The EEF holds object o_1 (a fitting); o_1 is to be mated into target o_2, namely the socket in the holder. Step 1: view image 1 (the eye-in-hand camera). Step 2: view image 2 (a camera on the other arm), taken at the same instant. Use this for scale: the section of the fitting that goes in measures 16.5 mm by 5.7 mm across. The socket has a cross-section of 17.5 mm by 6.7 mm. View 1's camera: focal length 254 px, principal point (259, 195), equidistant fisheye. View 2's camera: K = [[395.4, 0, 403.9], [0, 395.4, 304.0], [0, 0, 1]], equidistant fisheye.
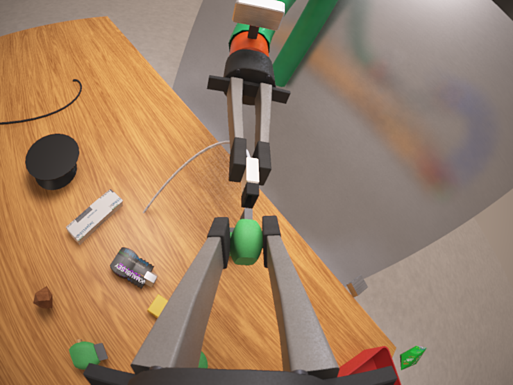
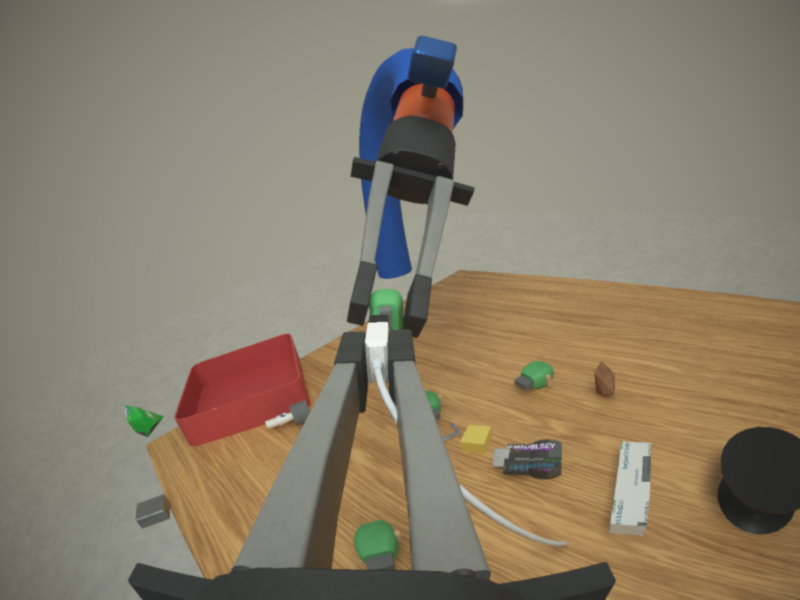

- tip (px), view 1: (246, 213)
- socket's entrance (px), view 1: (249, 201)
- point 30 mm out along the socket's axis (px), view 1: (250, 238)
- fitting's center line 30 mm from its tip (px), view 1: (245, 253)
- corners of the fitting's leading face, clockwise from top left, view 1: (244, 207), (252, 208), (247, 218), (240, 217)
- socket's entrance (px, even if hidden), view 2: (379, 333)
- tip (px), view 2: (385, 325)
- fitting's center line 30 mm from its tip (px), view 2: (386, 309)
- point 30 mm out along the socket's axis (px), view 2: (381, 314)
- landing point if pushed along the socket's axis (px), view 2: (385, 332)
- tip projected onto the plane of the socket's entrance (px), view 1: (245, 200)

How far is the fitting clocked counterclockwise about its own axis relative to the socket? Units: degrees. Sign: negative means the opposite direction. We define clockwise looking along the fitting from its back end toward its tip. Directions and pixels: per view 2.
0

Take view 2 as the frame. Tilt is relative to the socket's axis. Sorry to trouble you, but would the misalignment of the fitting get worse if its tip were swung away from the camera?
No

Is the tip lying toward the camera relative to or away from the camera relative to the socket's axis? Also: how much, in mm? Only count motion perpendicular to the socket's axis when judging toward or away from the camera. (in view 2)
toward, 0.7 mm

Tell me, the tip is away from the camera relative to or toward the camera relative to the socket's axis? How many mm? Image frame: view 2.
toward, 0.7 mm

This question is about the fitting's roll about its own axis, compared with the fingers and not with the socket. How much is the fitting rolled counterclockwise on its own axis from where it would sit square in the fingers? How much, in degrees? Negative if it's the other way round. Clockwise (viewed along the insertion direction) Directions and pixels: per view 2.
-16

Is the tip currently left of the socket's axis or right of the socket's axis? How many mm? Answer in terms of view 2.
right, 3.0 mm

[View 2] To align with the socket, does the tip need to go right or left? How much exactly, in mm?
left, 3.0 mm

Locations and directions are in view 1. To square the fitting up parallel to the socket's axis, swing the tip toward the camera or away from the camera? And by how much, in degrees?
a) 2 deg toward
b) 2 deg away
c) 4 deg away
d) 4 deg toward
b

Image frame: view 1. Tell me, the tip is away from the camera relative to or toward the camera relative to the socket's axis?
toward

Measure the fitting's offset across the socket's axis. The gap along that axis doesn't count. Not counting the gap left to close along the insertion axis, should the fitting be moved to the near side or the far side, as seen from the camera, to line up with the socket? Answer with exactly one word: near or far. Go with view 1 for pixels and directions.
far
